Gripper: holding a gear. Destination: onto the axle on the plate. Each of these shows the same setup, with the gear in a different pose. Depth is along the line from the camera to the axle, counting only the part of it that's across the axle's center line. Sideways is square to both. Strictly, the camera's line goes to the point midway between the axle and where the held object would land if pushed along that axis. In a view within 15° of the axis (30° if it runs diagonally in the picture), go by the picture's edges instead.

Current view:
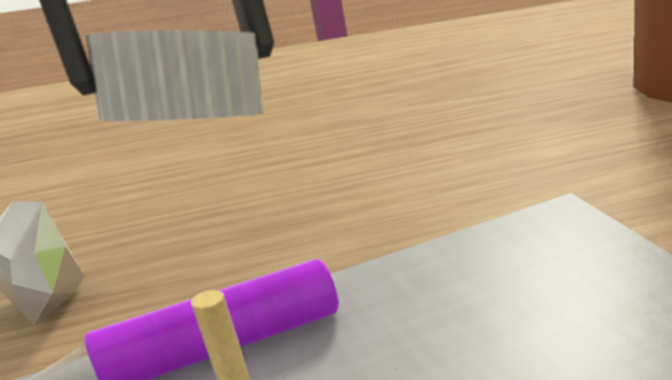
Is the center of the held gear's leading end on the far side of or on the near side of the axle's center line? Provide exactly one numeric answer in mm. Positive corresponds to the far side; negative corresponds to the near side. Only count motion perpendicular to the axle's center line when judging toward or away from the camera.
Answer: 7.9
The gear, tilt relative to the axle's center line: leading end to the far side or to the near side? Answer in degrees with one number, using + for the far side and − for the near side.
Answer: -15
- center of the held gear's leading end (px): [184, 116]
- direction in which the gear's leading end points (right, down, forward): [0.03, 0.96, 0.27]

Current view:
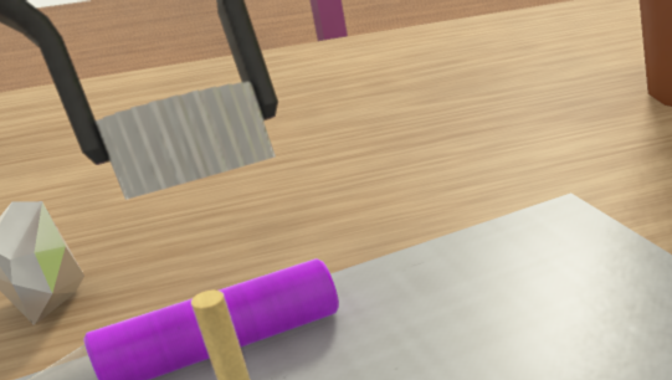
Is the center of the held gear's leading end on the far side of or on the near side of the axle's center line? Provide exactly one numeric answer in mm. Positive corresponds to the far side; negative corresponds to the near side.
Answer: 5.8
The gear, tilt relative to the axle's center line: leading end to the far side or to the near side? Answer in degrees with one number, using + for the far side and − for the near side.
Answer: -21
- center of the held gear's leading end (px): [202, 177]
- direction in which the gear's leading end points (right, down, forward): [0.26, 0.93, 0.25]

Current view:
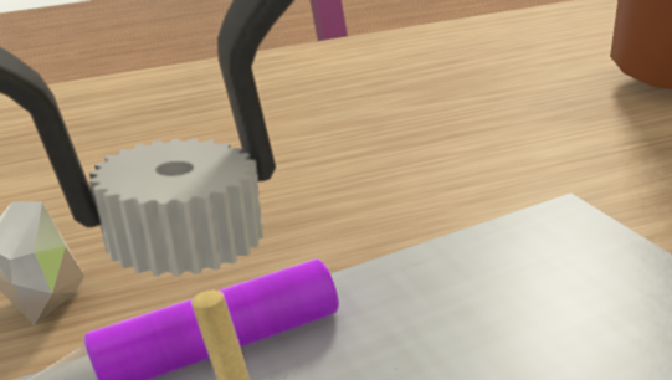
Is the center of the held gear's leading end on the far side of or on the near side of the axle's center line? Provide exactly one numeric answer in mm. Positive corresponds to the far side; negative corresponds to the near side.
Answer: 3.3
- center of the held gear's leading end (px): [186, 237]
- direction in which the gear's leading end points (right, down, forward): [-0.07, 0.83, 0.55]

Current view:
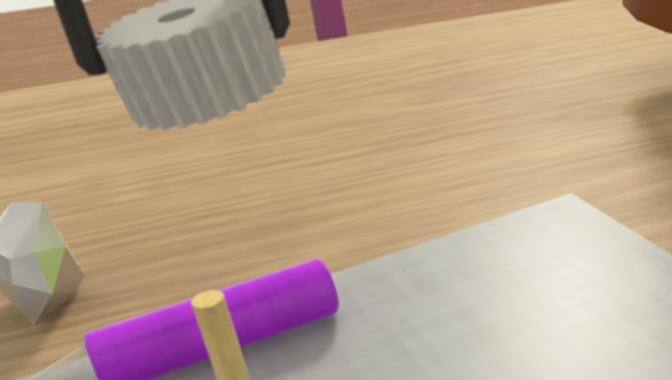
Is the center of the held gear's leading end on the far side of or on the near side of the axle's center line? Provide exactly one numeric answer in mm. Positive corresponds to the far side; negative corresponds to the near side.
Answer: 5.3
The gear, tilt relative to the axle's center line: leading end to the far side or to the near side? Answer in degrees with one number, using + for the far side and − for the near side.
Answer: 1
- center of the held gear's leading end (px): [210, 93]
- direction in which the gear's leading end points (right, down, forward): [0.19, 0.78, 0.60]

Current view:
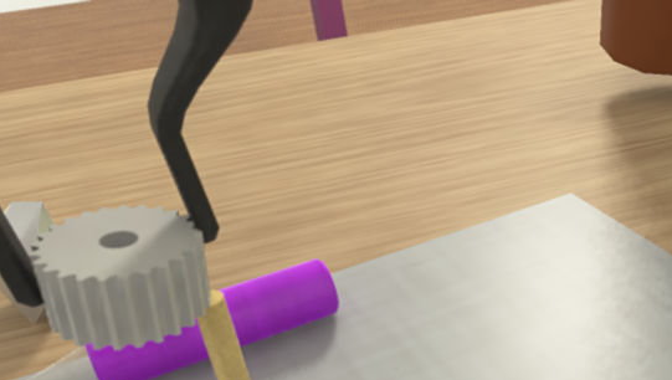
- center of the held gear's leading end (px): [132, 305]
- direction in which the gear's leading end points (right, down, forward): [-0.08, 0.84, 0.54]

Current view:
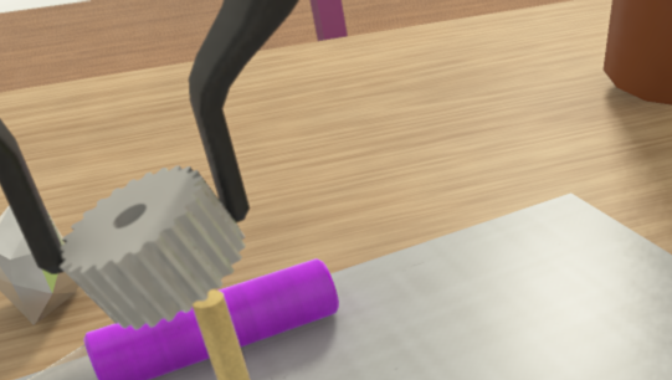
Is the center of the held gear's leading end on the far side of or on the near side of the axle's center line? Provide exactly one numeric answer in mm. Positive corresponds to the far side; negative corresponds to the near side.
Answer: -0.6
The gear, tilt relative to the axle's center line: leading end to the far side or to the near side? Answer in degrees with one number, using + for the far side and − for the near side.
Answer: 2
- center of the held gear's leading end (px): [177, 273]
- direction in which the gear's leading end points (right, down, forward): [0.32, 0.68, 0.65]

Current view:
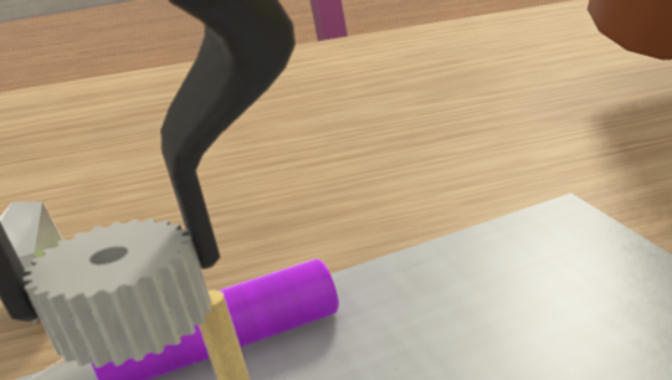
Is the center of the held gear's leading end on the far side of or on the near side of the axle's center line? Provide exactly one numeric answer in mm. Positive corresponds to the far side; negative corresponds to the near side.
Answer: -0.2
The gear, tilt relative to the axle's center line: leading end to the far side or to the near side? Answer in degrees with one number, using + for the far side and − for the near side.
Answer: 0
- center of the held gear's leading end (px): [134, 320]
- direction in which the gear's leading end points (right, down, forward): [0.07, 0.83, 0.55]

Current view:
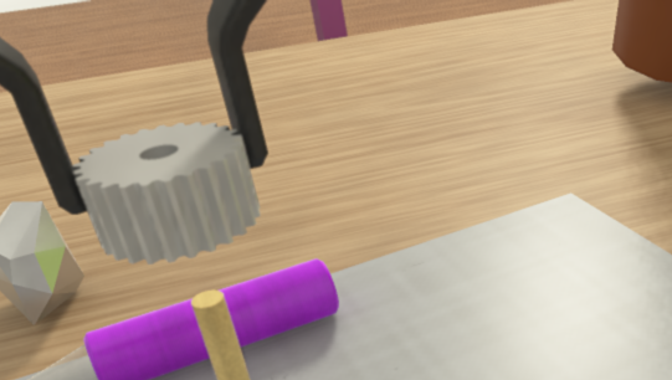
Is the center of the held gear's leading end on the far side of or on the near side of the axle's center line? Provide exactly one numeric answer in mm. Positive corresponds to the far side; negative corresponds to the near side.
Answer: 0.0
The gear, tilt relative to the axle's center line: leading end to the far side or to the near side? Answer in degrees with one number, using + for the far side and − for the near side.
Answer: 0
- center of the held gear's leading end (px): [182, 224]
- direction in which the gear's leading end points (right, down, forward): [0.07, 0.83, 0.55]
